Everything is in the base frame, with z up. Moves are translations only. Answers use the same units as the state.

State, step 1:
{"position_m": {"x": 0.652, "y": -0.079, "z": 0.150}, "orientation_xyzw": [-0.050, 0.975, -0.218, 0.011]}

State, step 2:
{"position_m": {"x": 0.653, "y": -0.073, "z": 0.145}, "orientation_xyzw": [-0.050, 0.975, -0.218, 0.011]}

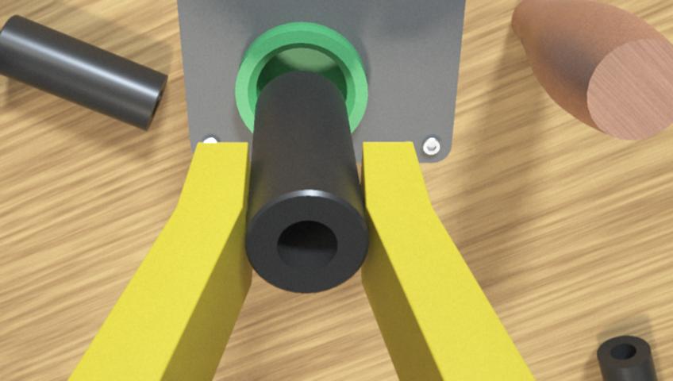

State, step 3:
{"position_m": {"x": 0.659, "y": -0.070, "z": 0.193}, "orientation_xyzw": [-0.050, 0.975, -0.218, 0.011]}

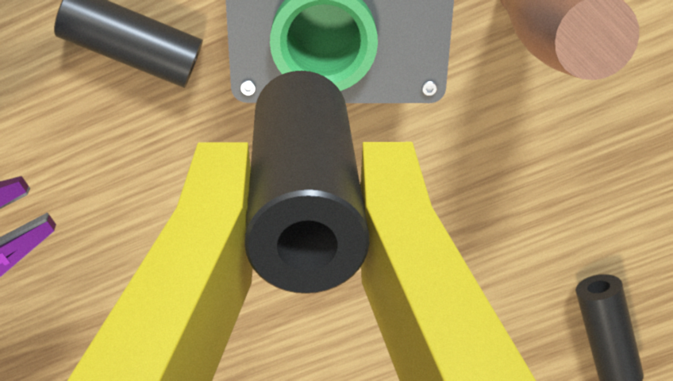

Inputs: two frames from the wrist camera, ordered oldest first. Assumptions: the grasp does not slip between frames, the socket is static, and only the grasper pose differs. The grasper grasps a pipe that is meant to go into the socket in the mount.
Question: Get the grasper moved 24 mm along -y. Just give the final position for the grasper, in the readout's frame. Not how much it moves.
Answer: {"x": 0.659, "y": -0.094, "z": 0.193}

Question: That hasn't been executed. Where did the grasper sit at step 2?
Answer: {"x": 0.653, "y": -0.073, "z": 0.145}

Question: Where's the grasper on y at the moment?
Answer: -0.070 m
